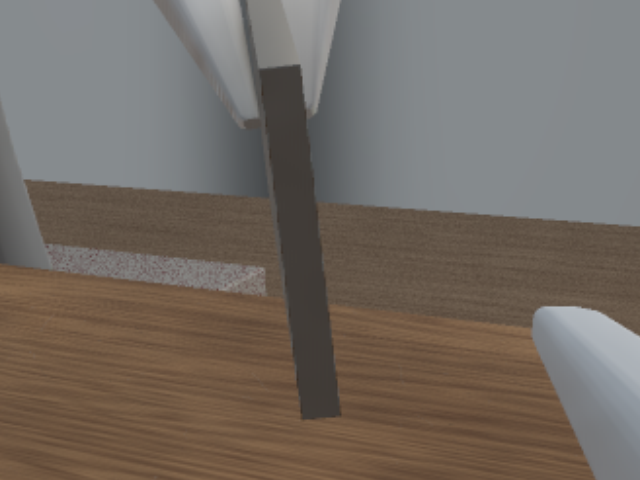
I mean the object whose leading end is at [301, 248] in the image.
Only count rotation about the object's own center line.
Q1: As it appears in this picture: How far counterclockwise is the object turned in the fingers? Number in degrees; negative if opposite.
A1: -4
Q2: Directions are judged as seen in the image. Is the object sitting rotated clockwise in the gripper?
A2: yes
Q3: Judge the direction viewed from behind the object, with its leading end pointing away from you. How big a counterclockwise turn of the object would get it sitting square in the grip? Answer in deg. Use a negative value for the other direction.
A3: -4
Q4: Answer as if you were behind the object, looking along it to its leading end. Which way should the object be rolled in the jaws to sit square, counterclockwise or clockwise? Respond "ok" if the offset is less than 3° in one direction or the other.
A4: clockwise
